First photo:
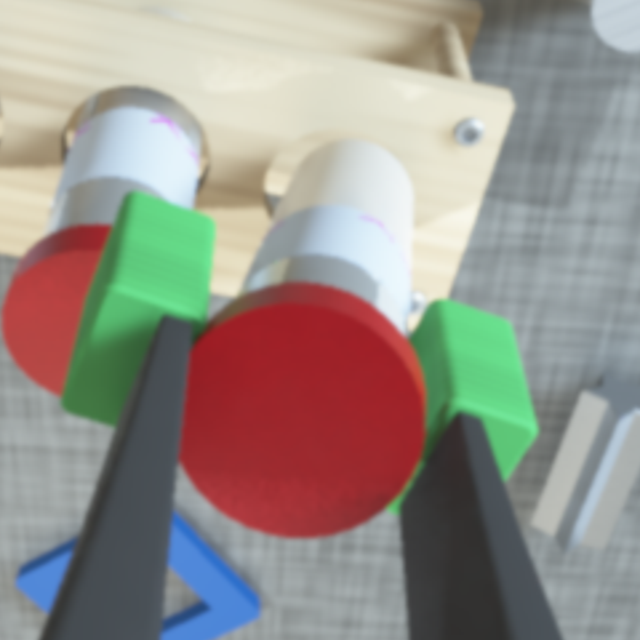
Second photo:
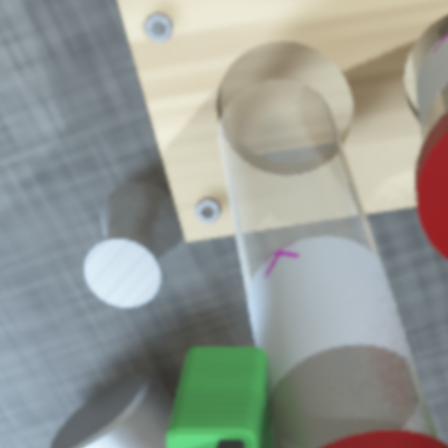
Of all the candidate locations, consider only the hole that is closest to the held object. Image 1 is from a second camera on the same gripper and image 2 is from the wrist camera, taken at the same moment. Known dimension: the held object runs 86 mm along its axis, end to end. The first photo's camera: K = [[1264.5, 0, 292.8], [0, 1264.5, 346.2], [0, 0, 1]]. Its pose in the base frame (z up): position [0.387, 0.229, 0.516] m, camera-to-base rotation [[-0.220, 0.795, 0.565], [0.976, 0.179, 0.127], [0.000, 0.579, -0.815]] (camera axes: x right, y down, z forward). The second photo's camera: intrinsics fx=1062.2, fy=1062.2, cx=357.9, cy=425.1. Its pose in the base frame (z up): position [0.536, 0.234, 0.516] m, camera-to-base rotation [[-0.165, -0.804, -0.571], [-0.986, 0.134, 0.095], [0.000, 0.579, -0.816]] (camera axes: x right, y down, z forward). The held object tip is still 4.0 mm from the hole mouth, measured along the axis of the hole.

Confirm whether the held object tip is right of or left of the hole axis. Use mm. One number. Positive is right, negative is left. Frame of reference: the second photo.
-0.9
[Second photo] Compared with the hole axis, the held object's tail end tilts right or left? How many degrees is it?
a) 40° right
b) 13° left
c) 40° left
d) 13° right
d
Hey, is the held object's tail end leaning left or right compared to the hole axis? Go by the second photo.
right
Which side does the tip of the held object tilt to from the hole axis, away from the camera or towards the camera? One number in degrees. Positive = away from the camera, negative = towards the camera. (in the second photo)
-9
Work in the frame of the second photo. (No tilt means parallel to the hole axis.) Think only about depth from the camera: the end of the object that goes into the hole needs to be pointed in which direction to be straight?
Away from the camera
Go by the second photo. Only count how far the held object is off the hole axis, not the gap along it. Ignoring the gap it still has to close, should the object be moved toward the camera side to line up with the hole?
Yes
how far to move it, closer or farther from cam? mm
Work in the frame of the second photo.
closer, 2.1 mm
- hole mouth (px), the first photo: (336, 194)
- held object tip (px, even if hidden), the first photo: (349, 200)
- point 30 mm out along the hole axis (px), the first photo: (342, 299)
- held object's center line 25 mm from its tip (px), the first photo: (339, 243)
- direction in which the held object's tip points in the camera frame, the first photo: [0.10, -0.34, 0.93]
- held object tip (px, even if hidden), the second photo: (276, 130)
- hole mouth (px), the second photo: (284, 110)
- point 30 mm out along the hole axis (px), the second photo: (273, 180)
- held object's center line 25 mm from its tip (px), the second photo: (298, 219)
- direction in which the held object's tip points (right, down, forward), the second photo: [-0.19, -0.72, 0.67]
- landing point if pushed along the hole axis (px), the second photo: (277, 121)
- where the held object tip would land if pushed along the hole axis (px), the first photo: (348, 187)
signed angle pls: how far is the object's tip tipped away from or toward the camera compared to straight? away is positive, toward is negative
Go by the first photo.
+16°
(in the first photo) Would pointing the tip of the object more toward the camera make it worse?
No
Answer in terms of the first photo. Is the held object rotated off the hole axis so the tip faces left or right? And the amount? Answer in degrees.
4° right
